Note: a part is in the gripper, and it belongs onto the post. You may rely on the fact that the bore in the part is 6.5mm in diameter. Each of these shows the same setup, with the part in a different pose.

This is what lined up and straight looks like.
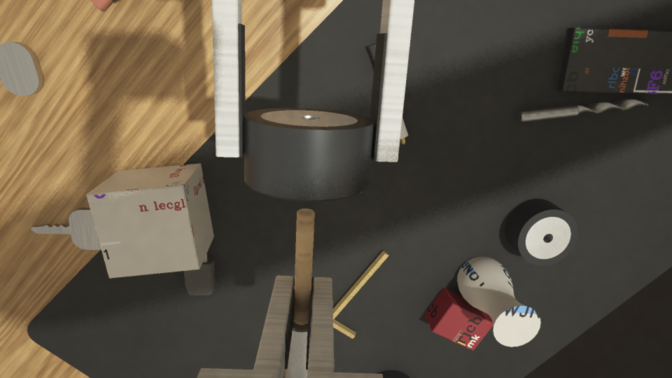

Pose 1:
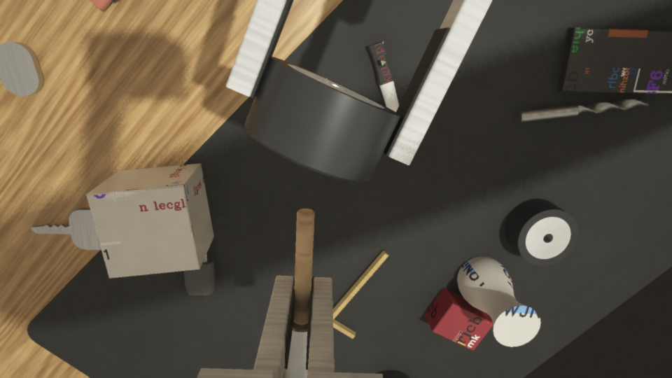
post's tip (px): (305,211)
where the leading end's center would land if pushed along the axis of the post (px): (305,222)

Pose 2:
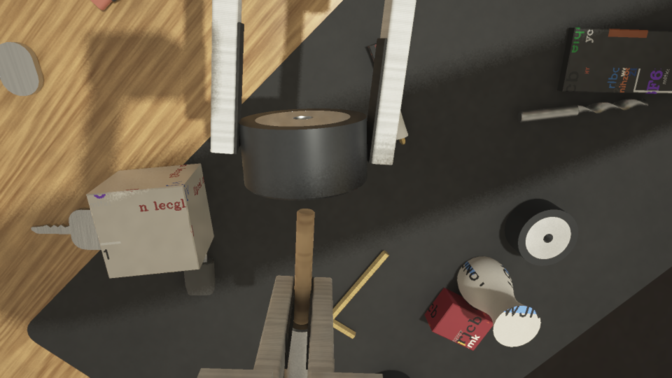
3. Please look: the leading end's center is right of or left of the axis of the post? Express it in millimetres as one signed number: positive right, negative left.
-0.2
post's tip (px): (305,211)
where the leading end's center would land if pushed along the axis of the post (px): (305,209)

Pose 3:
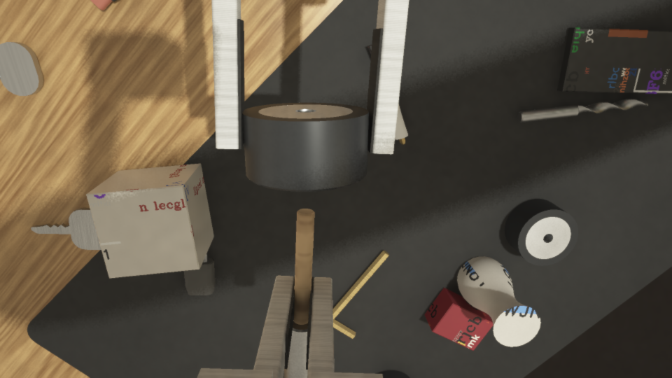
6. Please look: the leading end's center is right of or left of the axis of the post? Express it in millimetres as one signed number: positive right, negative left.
-0.1
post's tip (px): (305,211)
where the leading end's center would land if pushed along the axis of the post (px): (305,206)

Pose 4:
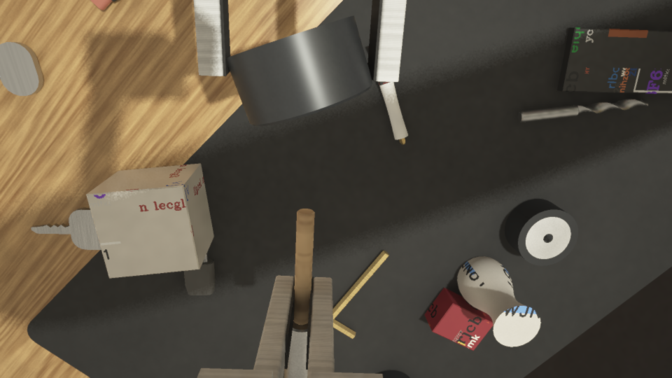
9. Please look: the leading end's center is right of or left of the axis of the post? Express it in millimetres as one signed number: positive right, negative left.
0.5
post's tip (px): (305,211)
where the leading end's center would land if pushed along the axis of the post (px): (307,208)

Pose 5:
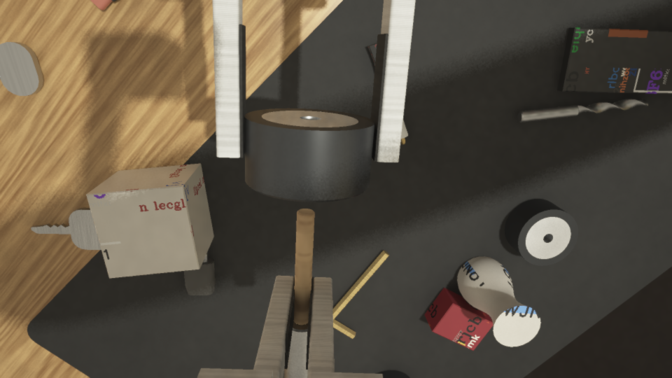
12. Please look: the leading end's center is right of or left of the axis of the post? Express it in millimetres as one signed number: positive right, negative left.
0.2
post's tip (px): (305,211)
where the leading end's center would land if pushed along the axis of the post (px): (306,211)

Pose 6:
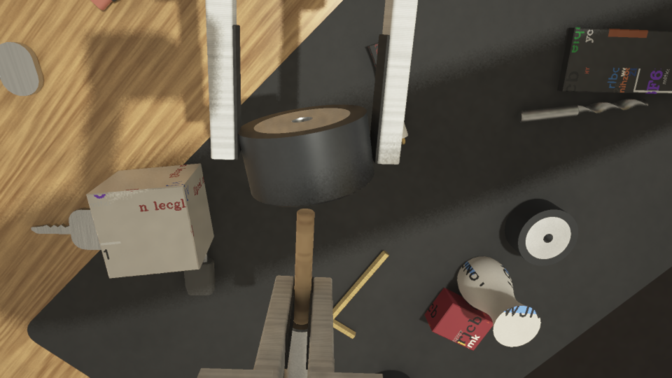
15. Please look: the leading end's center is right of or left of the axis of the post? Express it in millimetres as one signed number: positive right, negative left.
2.0
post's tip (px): (305,211)
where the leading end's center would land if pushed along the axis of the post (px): (311,212)
